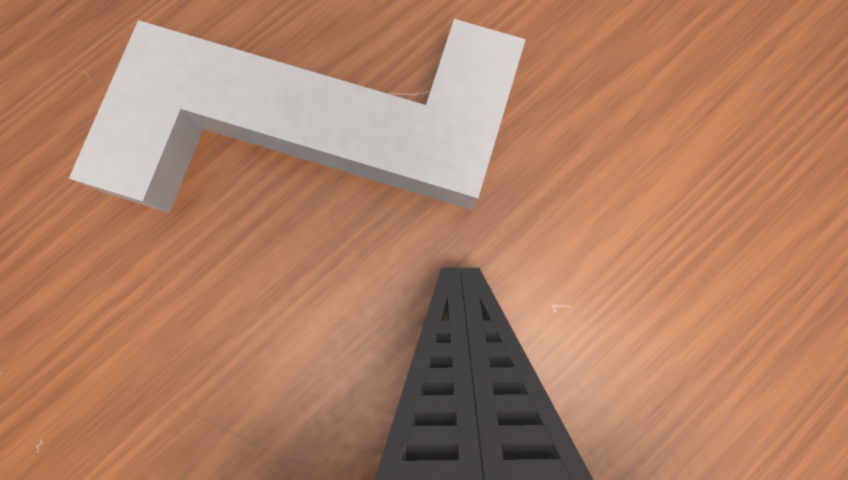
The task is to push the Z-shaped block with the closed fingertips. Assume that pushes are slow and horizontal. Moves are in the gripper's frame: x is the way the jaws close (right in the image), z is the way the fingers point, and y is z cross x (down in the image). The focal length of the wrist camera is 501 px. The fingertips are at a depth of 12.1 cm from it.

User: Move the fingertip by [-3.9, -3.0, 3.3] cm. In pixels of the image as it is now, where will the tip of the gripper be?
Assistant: [303, 101]

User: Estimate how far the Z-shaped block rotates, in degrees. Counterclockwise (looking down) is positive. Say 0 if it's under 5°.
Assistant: 17

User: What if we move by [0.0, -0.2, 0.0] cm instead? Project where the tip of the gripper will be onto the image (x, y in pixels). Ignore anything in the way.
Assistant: [460, 267]

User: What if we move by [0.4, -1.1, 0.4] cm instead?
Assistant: [479, 229]
